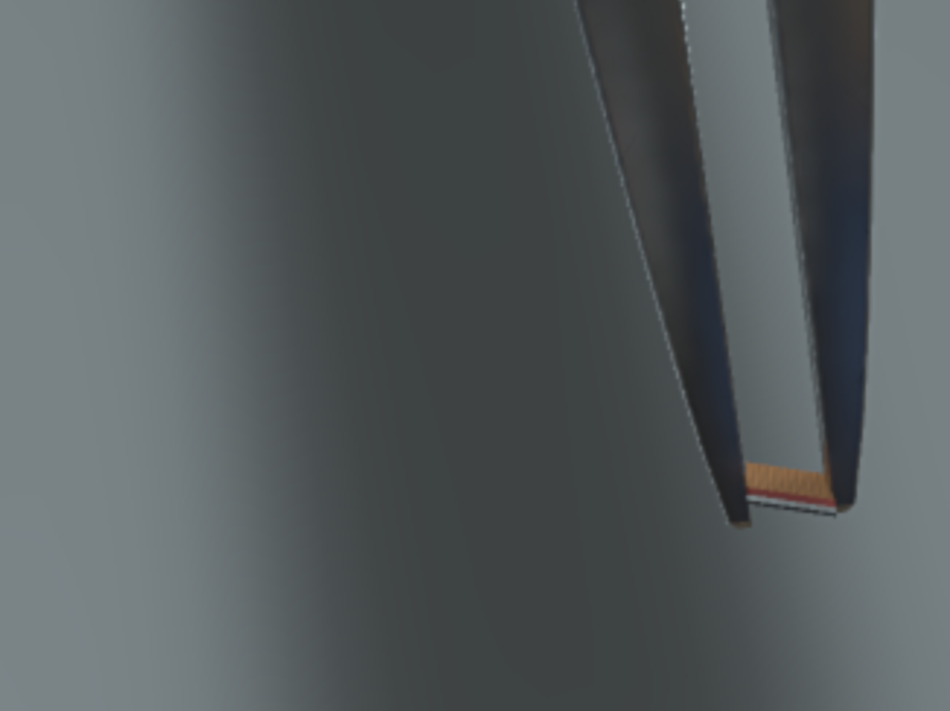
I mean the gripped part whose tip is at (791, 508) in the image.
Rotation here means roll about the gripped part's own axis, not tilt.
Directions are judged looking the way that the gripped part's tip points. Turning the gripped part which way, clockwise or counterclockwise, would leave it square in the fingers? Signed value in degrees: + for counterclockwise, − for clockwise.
-18
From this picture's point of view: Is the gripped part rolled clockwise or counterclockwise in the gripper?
clockwise
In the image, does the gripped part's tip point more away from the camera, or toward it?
toward
